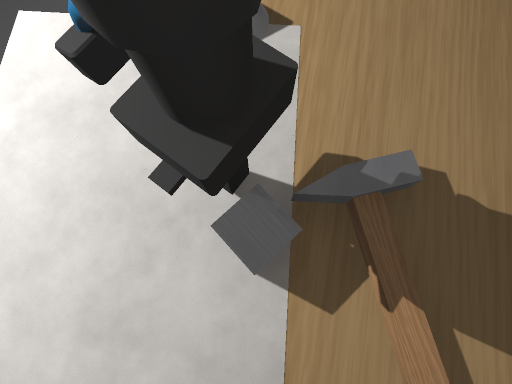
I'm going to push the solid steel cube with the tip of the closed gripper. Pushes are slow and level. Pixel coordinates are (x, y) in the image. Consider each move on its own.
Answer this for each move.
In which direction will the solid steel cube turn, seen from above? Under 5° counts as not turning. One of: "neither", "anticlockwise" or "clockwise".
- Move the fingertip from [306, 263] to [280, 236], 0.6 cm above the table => anticlockwise
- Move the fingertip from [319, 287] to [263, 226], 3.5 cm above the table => anticlockwise
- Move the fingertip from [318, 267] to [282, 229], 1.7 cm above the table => anticlockwise
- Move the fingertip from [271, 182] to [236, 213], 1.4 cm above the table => anticlockwise
